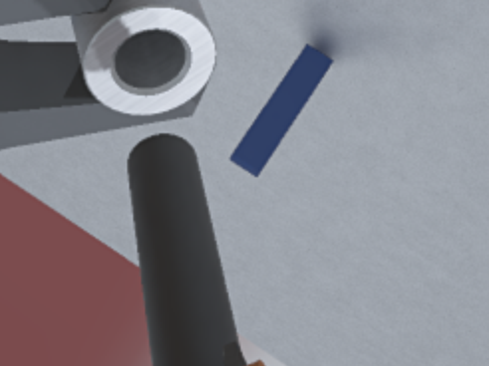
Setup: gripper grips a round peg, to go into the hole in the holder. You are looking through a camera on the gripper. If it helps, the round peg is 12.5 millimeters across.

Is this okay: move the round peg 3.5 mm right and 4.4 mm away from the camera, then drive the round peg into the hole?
No. That move goes the wrong way. Swing the round peg's back end 3.5° right and 9.4° away from the camera, pivoting on its leading end. Shift the round peg 3.5 mm right and 4.4 mm towards the camera. Then push it straight in.
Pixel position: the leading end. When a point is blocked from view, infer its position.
(162,163)
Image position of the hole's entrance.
(151,62)
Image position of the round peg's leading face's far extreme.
(170,191)
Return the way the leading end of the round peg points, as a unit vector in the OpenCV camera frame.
[-0.14, -0.46, 0.88]
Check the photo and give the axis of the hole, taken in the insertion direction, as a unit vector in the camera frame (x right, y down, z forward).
[-0.23, -0.57, 0.78]
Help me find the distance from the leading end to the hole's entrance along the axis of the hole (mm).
22.9 mm
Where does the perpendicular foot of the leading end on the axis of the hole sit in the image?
(175,139)
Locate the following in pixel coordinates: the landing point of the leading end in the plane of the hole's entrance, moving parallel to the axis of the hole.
(139,85)
